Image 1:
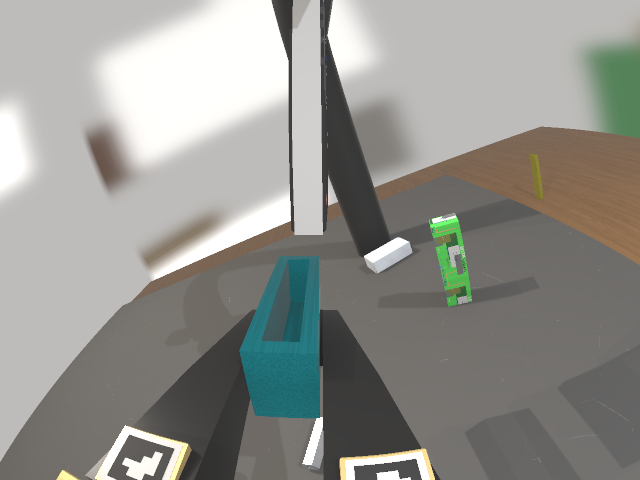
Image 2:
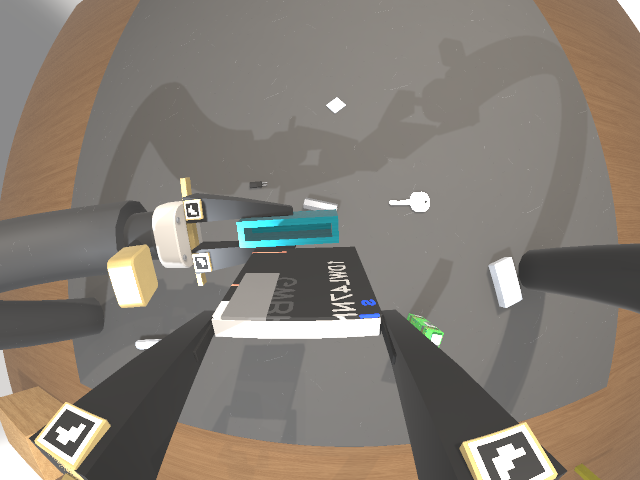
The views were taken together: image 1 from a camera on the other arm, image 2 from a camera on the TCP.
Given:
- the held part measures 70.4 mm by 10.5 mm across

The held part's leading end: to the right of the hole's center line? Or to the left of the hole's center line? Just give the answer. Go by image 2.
Right
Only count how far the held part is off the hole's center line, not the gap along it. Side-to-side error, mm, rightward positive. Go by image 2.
17.3 mm
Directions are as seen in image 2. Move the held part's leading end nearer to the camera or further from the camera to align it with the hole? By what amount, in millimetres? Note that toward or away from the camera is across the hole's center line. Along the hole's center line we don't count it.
3.8 mm nearer
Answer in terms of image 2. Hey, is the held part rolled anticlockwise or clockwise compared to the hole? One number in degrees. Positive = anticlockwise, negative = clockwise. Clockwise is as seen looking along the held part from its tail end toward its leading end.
-2
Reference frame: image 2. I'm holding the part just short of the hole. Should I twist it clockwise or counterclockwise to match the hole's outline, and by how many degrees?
Counterclockwise, 2 degrees.
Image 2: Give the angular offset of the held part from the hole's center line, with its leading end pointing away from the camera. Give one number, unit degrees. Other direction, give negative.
0
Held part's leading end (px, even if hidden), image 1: (315, 214)
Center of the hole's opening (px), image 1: (292, 288)
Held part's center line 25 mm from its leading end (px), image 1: (314, 155)
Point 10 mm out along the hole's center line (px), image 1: (290, 265)
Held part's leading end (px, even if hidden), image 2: (304, 254)
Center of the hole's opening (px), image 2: (287, 232)
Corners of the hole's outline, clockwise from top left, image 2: (243, 228), (331, 222), (332, 236), (245, 241)
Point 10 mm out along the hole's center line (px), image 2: (285, 235)
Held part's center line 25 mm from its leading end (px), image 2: (303, 267)
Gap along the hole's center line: 27.3 mm
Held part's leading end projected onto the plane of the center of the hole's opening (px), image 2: (306, 242)
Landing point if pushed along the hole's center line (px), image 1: (316, 274)
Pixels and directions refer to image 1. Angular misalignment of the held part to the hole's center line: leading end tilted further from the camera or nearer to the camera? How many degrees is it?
1° nearer
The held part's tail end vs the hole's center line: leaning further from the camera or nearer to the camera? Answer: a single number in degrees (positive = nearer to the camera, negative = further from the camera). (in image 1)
-1
